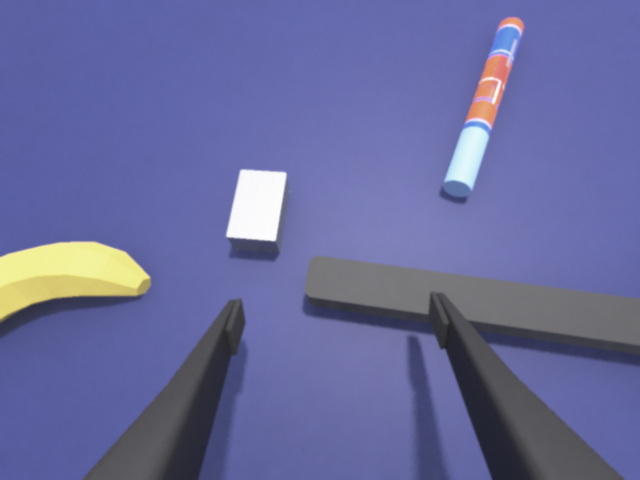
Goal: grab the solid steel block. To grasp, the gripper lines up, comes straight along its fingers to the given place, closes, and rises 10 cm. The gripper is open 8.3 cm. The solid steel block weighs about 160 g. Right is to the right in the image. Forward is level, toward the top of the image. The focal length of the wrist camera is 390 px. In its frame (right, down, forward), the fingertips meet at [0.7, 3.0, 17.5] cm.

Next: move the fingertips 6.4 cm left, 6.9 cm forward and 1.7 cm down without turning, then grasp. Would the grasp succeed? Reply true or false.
true

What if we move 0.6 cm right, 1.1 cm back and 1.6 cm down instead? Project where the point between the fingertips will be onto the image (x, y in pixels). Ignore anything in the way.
[348, 338]
